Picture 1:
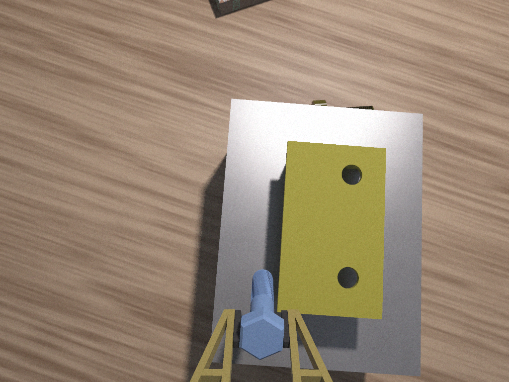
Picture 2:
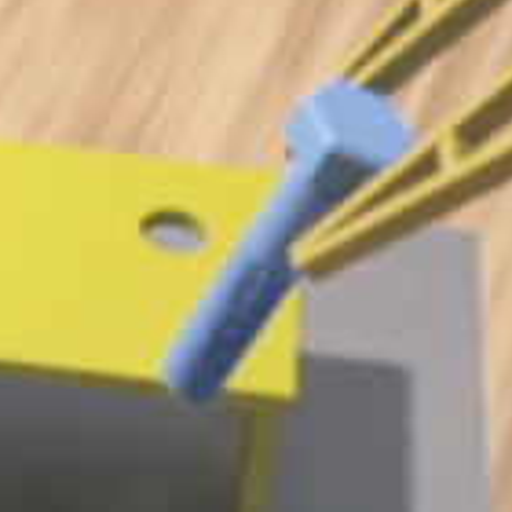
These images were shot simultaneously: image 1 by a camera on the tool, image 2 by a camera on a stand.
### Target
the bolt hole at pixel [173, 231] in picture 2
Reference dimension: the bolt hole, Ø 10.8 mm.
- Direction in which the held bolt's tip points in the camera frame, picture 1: [0.03, -0.20, 0.98]
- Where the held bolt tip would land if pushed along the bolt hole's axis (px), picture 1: x=261, y=277
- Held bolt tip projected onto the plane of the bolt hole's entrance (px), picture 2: x=182, y=422
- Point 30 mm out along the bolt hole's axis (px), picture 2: x=193, y=75
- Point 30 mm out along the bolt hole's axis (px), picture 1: x=365, y=281
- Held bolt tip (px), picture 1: x=262, y=278
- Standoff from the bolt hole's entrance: 8.4 mm

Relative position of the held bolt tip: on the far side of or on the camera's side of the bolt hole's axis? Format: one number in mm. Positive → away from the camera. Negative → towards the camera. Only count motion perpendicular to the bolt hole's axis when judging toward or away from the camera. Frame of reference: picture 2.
-43.2
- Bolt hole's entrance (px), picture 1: x=348, y=277
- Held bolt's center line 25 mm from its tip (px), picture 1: x=262, y=302

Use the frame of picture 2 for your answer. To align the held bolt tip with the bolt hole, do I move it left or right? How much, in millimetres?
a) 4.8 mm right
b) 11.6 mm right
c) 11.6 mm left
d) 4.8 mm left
d
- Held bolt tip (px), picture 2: x=187, y=378

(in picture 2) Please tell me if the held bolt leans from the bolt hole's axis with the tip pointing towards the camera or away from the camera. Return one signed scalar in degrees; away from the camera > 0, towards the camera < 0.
0.8
